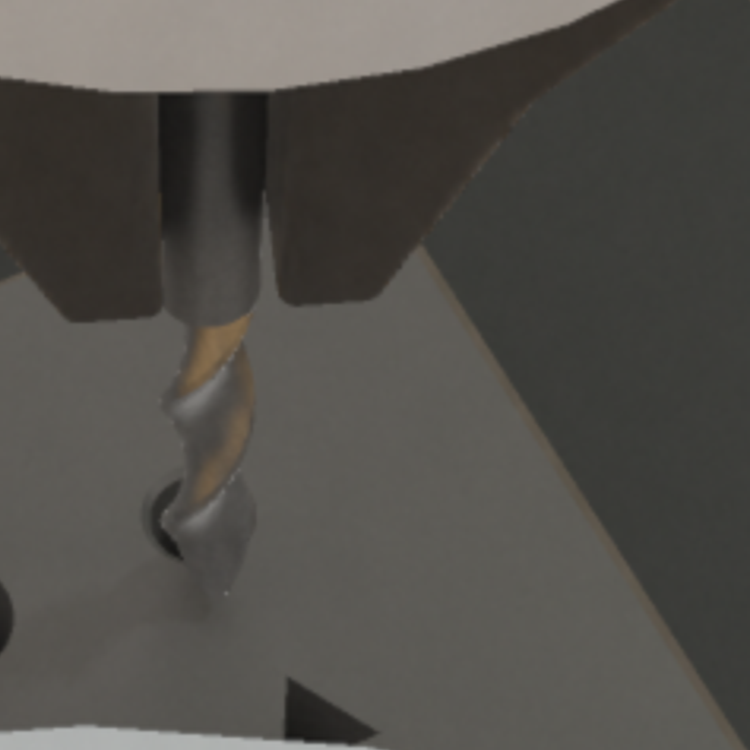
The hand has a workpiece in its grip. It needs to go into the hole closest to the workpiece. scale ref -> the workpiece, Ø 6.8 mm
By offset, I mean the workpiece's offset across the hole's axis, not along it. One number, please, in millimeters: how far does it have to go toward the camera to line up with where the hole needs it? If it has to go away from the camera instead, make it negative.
-6 mm

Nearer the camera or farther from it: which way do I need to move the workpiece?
Farther from it.
